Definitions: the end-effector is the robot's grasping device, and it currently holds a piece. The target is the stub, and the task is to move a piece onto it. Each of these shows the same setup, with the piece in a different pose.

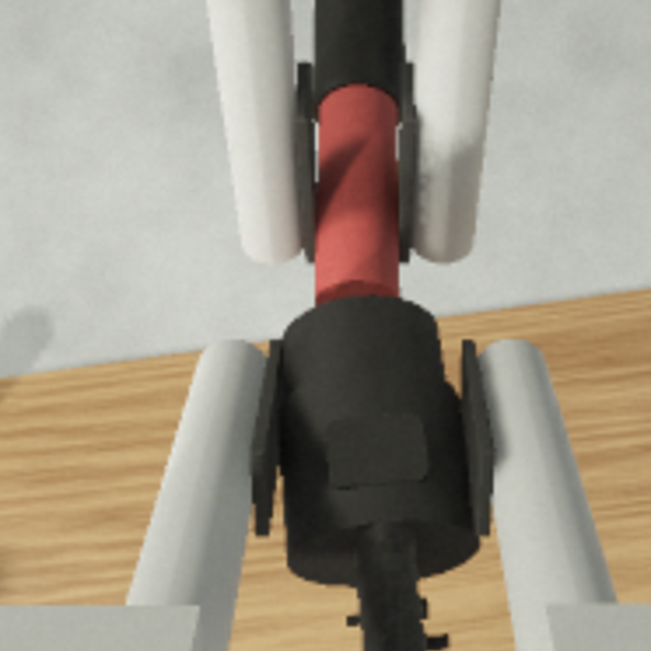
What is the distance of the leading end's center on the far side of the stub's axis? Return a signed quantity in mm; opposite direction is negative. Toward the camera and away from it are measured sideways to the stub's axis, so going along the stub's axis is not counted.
-6.3
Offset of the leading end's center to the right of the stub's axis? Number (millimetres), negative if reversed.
0.4
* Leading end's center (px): [360, 335]
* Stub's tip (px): [357, 303]
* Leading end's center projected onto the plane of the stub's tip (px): [360, 275]
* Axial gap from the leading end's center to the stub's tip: 8.1 mm

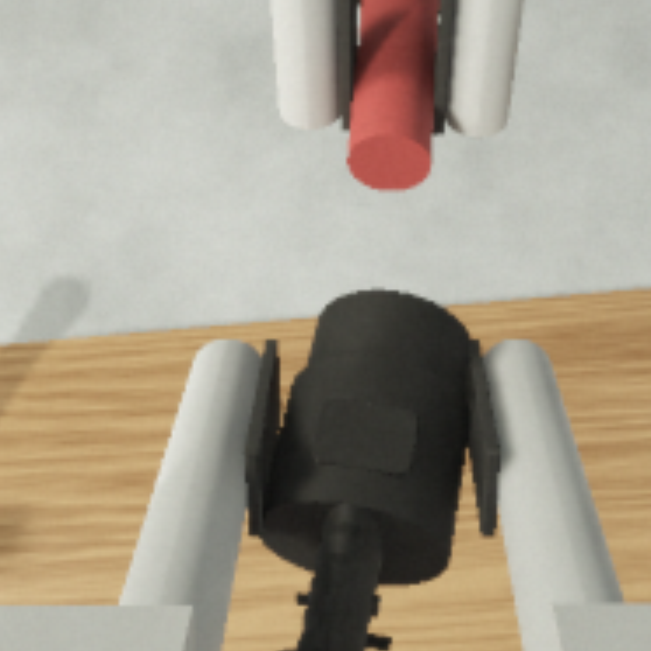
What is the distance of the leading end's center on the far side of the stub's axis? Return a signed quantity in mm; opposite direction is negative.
1.7
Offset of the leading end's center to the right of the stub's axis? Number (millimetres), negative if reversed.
1.9
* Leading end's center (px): [394, 335]
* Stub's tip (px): [389, 163]
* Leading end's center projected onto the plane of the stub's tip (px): [404, 174]
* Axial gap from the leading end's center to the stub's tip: 23.9 mm
